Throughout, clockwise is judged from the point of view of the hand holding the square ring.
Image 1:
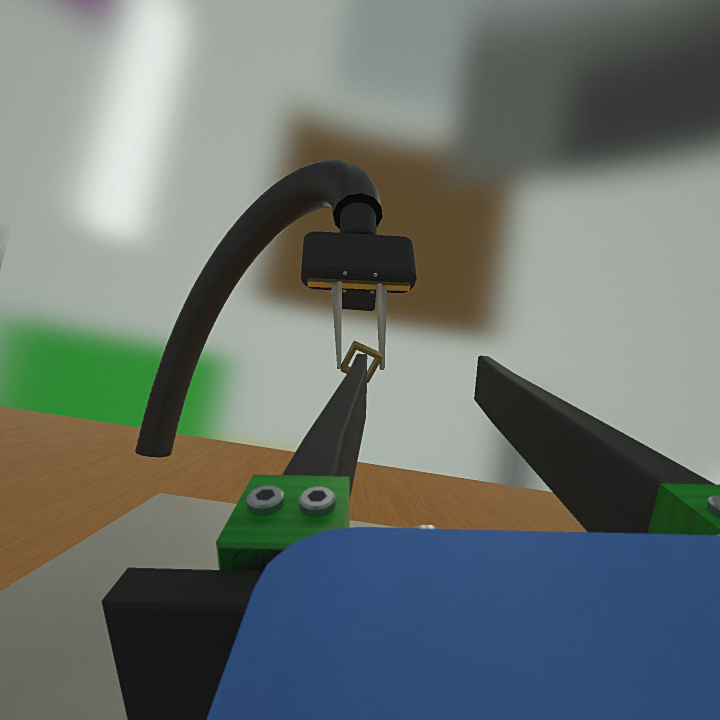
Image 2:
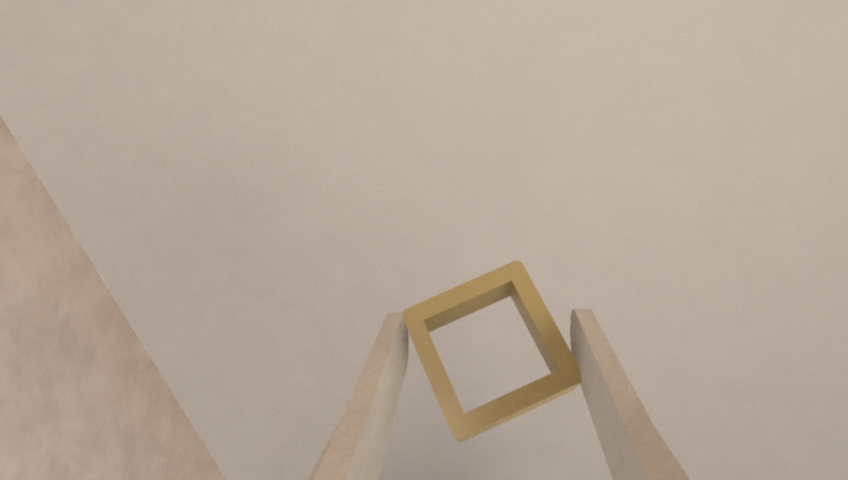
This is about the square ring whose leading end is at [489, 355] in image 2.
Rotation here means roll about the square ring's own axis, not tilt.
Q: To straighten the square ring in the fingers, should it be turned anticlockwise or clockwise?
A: clockwise
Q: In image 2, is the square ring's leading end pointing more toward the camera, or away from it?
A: away
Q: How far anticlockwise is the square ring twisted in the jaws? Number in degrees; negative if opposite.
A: 24
